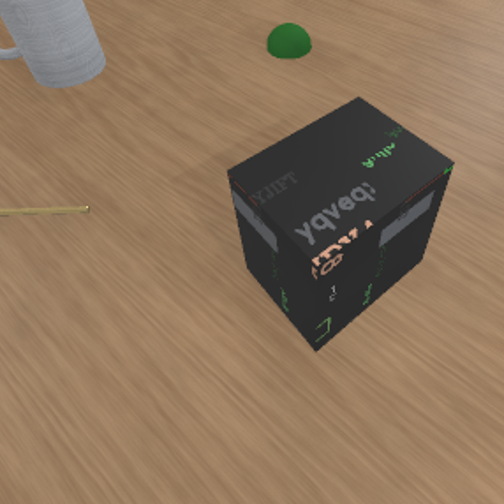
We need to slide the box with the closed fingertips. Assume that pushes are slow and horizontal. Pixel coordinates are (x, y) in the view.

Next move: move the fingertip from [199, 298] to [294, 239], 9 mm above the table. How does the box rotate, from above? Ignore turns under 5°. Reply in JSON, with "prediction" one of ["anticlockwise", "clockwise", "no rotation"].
{"prediction": "clockwise"}
